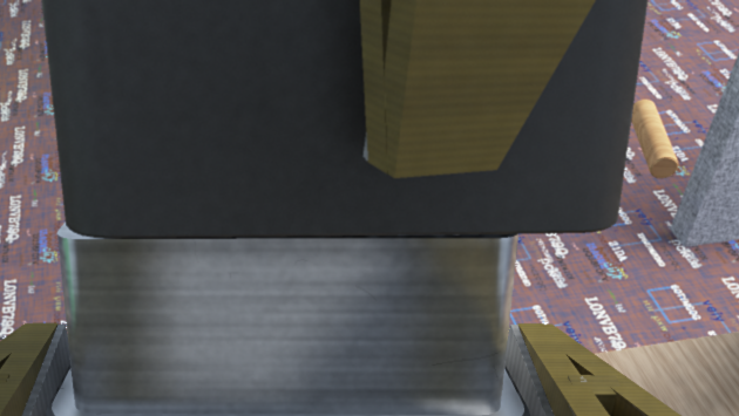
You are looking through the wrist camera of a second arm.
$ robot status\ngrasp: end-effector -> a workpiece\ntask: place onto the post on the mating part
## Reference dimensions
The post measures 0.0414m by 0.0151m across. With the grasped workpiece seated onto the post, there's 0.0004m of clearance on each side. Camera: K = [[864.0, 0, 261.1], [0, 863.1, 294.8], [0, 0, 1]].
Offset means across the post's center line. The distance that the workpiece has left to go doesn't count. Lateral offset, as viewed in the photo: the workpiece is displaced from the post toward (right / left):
Right

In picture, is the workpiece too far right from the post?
Yes

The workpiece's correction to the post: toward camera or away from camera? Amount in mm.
Away from camera, 4.9 mm.

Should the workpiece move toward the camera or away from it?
away

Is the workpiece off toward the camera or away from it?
toward
